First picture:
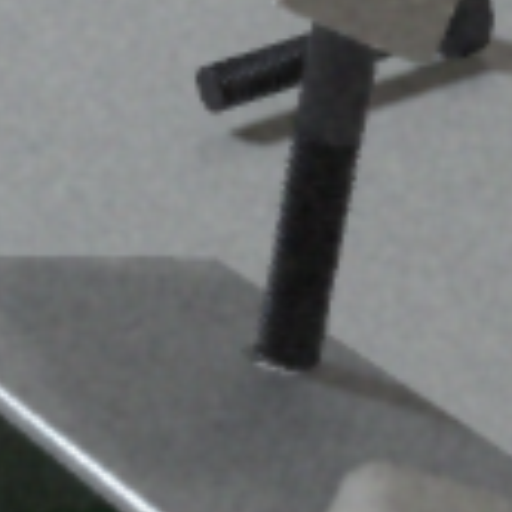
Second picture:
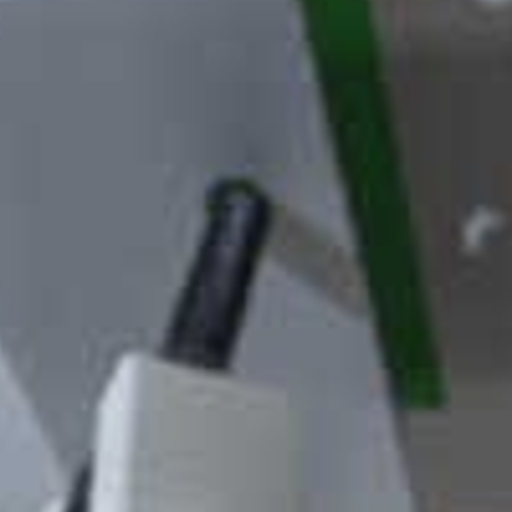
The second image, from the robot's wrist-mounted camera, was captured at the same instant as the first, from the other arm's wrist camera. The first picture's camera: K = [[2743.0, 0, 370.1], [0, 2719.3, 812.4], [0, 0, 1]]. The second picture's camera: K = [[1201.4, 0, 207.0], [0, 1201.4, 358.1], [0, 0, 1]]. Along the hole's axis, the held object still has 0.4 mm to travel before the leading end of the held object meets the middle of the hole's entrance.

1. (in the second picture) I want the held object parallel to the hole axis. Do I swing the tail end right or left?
Right
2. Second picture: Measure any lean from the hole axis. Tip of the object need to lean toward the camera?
No
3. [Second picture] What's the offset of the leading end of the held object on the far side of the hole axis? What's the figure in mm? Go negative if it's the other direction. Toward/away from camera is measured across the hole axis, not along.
0.2
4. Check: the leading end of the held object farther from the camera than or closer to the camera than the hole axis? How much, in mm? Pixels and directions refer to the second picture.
Farther, 0.2 mm
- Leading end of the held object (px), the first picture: [286, 357]
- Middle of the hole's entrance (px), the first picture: [277, 358]
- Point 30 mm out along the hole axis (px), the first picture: [334, 107]
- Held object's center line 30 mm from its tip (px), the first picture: [332, 108]
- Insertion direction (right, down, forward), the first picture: [-0.23, 0.86, 0.46]
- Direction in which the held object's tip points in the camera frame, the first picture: [-0.18, 0.83, 0.52]
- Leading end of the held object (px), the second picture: [243, 211]
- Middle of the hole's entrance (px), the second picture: [236, 206]
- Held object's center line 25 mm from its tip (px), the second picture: [196, 353]
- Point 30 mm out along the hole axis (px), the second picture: [195, 373]
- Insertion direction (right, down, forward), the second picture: [0.16, -0.68, 0.71]
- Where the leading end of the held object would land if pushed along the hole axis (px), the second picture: [243, 209]
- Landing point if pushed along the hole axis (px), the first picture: [285, 360]
